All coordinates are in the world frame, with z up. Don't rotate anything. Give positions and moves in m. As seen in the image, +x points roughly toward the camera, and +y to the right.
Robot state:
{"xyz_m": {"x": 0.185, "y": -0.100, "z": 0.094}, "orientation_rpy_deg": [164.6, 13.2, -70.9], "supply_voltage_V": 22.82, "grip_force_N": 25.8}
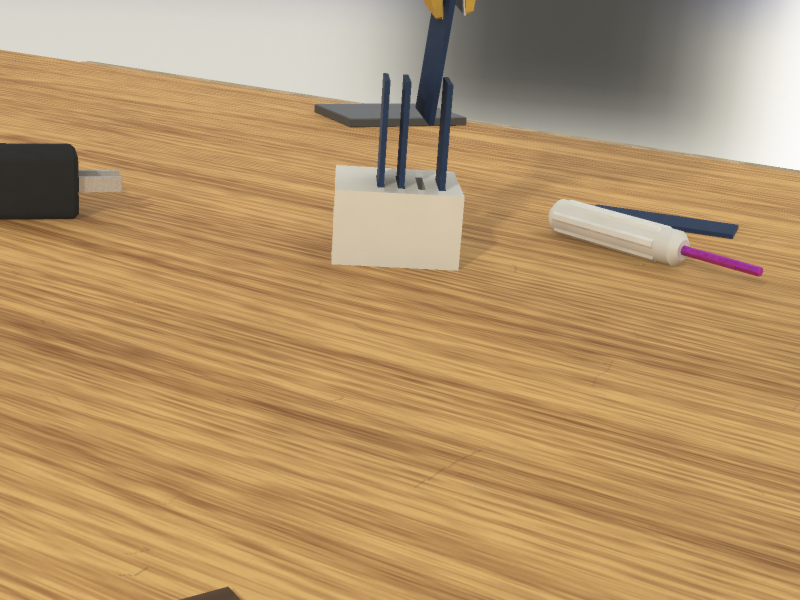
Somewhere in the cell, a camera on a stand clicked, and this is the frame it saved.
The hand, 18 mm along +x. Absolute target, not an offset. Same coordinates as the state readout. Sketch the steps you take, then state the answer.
Now at {"x": 0.185, "y": -0.100, "z": 0.094}
Move by {"x": 0.018, "y": 0.000, "z": 0.000}
x: 0.185 + 0.018 = 0.203
y: -0.100 + 0.000 = -0.100
z: 0.094 + 0.000 = 0.094
=> {"x": 0.203, "y": -0.100, "z": 0.094}
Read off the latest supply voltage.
22.82 V
